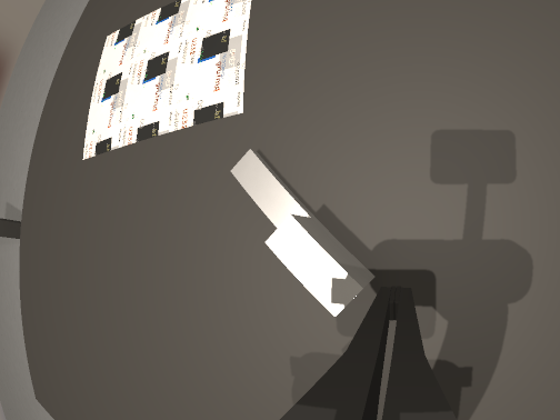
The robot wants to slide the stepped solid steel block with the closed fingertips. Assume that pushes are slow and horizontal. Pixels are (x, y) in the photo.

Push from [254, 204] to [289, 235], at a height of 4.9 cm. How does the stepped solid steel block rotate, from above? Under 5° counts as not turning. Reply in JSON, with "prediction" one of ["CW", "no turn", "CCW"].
{"prediction": "no turn"}
